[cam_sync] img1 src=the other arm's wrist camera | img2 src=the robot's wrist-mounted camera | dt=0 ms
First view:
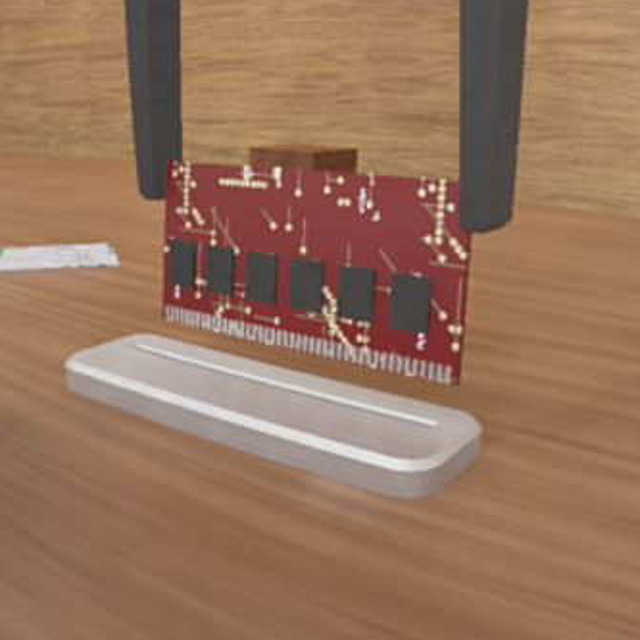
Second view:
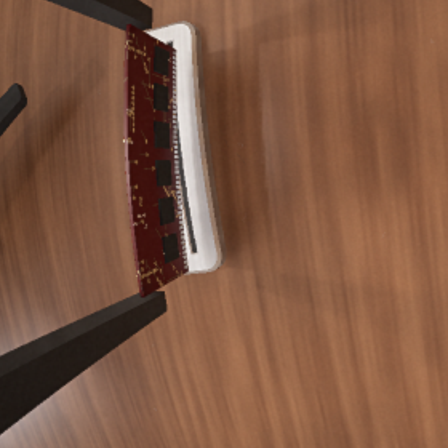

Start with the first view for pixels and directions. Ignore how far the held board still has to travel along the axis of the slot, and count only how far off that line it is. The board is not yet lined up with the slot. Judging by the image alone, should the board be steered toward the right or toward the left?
Toward the left

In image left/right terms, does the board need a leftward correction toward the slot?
Yes

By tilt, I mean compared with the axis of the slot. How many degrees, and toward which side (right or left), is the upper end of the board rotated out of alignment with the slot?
2° to the right

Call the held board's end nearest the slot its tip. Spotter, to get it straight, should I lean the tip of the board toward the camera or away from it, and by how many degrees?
Away from the camera, 4°
